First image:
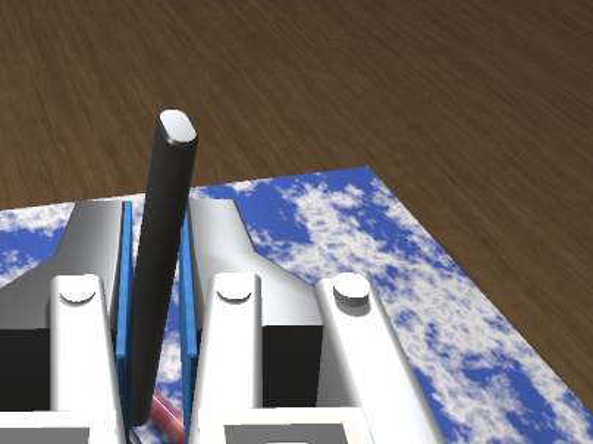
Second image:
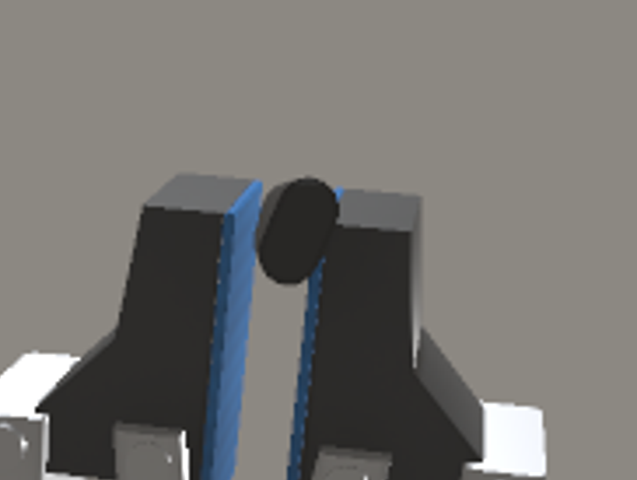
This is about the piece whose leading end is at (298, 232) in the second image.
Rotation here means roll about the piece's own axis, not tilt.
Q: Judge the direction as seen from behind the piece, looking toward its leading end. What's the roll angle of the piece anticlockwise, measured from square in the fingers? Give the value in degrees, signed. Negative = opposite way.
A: 18
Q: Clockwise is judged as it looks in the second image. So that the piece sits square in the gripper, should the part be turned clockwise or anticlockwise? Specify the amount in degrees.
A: 18° anticlockwise
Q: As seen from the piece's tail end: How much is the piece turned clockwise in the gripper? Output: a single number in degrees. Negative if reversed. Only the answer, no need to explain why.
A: -18
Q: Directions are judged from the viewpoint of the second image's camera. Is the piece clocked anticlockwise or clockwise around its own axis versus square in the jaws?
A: Clockwise
